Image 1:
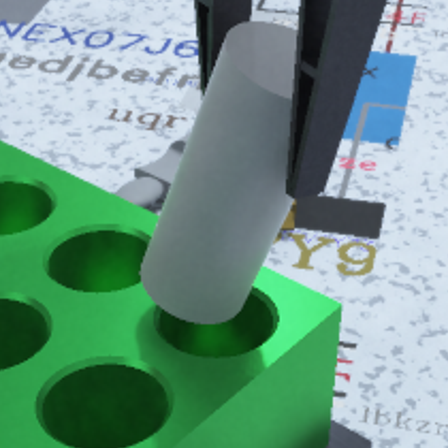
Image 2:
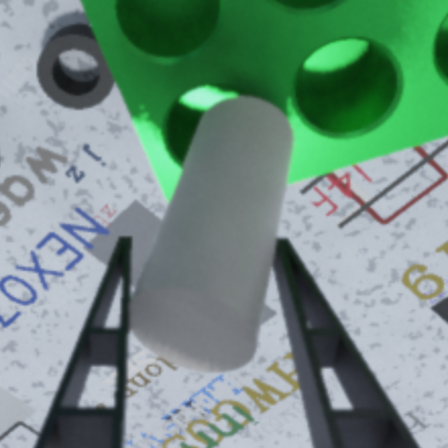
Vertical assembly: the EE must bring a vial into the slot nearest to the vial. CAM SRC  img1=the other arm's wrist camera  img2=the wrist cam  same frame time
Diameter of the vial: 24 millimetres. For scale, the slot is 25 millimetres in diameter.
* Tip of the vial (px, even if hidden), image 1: [191, 286]
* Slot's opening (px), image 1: [216, 316]
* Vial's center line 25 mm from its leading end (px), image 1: [227, 201]
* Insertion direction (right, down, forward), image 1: [-0.01, 0.75, 0.66]
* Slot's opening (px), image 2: [214, 132]
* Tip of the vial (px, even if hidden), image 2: [246, 133]
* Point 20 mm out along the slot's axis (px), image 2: [218, 170]
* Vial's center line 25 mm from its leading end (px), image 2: [227, 201]
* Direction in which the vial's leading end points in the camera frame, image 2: [0.29, -0.59, 0.76]
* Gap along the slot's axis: 3.6 mm
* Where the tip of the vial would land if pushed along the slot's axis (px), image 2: [245, 127]
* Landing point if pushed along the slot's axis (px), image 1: [192, 299]
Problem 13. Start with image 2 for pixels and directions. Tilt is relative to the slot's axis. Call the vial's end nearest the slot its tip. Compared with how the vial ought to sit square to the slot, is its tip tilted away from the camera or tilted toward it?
Toward it
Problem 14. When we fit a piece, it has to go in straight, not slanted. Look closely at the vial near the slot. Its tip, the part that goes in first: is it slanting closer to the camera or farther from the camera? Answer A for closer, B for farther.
A
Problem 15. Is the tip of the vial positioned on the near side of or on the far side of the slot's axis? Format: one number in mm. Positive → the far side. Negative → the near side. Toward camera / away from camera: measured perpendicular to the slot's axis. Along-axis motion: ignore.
-0.1
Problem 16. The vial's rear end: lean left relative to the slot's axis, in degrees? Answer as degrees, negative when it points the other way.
+17
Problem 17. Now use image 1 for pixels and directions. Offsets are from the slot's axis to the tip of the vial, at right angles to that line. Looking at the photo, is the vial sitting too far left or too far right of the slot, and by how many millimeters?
Too far left, 5.3 mm
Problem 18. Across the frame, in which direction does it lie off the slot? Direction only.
left
